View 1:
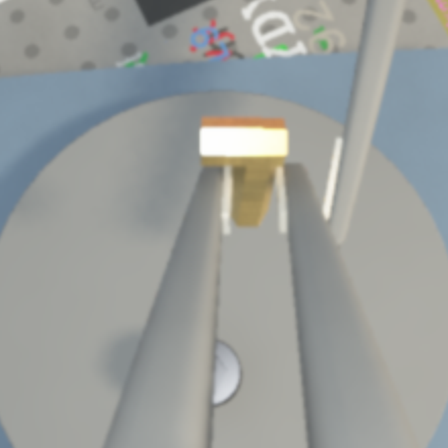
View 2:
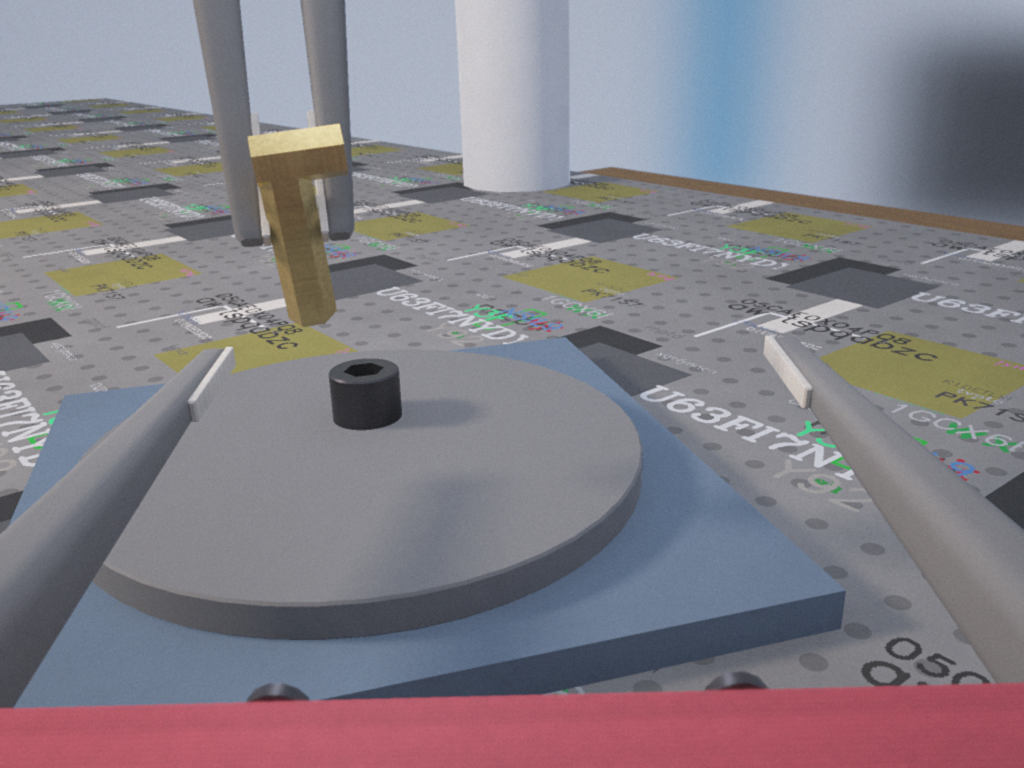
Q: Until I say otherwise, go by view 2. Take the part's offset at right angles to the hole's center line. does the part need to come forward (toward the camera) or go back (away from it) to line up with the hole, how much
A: back, 34 mm
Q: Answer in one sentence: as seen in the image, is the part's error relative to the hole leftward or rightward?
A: Its error is leftward.
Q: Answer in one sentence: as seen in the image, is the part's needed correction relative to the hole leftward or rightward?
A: Its needed correction is rightward.
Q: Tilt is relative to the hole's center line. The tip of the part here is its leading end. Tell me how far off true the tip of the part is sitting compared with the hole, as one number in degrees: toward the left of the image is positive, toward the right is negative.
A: -5°
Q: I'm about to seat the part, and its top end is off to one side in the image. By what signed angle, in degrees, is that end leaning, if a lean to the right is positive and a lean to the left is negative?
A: -5°
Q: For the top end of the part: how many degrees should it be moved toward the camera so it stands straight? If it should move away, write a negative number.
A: -11°
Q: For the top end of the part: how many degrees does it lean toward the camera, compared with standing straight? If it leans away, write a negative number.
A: +11°
